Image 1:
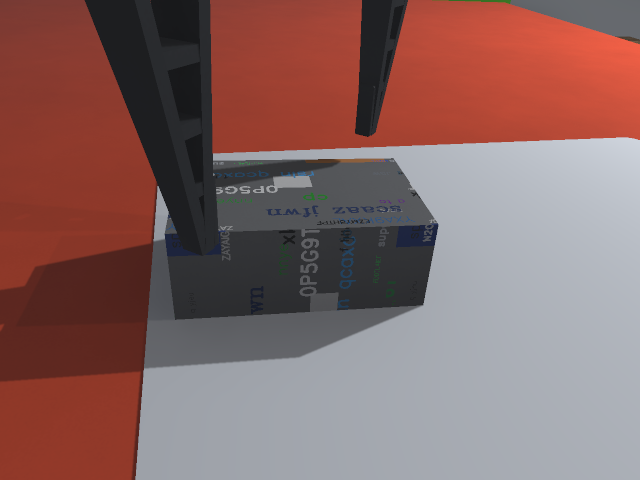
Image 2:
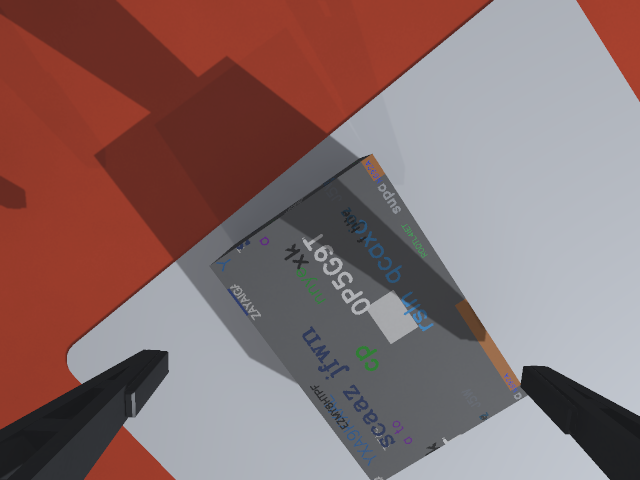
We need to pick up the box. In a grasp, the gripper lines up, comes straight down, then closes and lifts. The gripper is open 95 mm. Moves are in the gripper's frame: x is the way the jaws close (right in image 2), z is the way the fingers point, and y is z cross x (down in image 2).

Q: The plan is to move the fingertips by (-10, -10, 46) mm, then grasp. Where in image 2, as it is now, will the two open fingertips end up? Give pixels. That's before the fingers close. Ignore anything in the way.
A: (188, 278) and (437, 289)

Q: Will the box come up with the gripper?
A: No.
